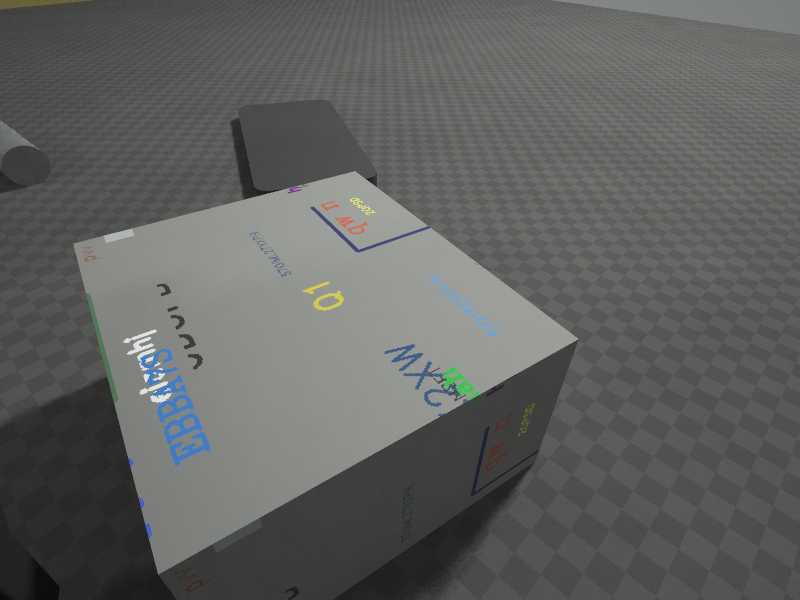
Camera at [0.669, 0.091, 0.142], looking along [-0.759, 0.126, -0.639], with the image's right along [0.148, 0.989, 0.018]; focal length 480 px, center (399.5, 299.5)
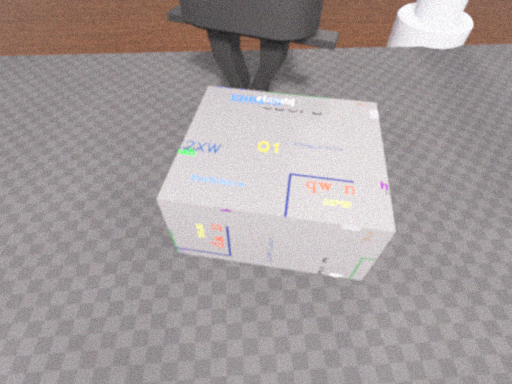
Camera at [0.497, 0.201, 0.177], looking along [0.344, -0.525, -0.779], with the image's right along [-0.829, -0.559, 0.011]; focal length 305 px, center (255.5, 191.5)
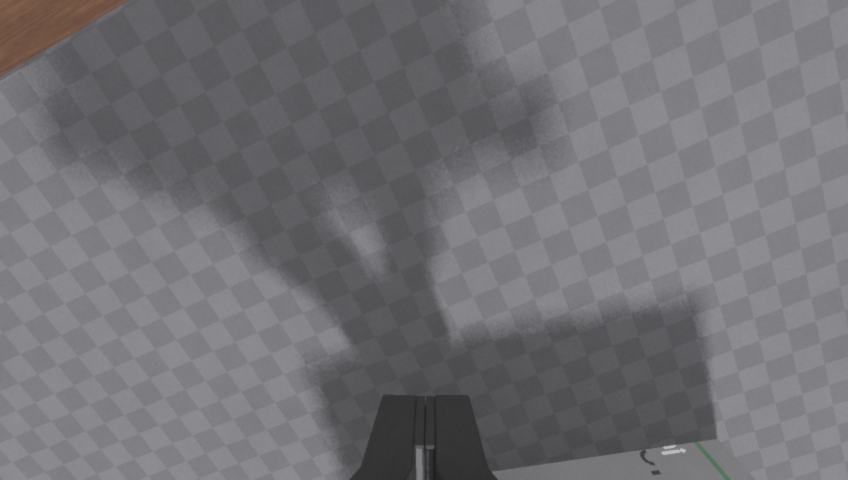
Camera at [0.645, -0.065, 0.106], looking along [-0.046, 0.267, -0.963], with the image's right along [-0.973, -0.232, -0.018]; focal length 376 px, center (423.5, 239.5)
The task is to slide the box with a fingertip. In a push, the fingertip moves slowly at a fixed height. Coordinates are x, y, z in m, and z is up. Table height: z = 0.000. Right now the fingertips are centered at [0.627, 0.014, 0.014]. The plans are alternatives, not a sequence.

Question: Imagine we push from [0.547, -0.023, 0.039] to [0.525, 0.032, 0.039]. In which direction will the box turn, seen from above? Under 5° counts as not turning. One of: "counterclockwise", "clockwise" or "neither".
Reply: clockwise

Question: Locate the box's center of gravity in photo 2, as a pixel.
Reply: [279, 175]

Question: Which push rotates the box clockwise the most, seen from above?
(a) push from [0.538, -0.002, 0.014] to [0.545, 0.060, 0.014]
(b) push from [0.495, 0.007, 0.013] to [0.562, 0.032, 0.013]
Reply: (a)

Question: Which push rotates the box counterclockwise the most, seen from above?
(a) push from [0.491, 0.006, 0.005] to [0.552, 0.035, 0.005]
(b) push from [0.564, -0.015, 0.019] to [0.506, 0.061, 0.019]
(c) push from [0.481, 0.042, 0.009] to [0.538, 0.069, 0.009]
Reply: (a)
